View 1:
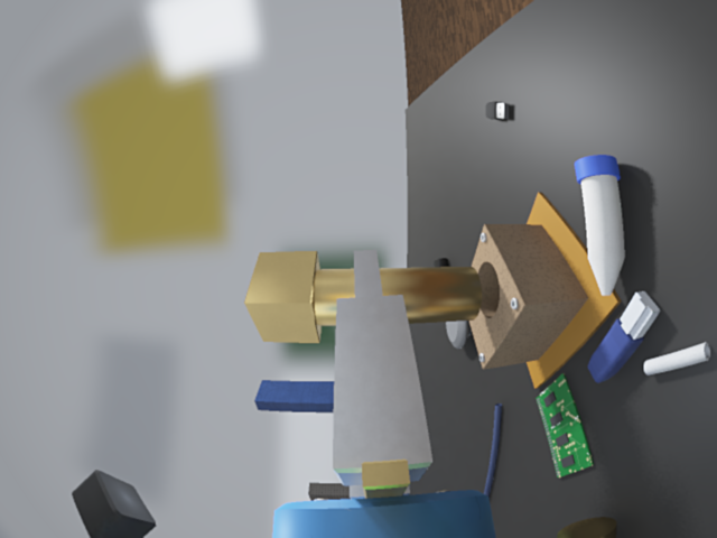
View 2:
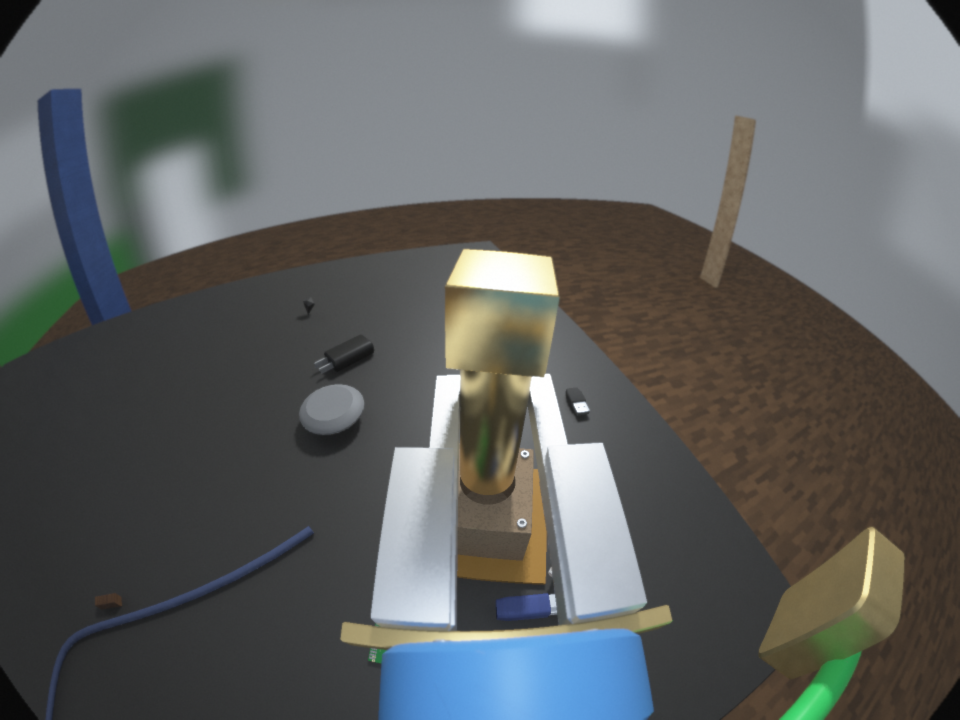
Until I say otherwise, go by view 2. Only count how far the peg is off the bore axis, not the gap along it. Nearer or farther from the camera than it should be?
nearer

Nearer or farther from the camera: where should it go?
farther
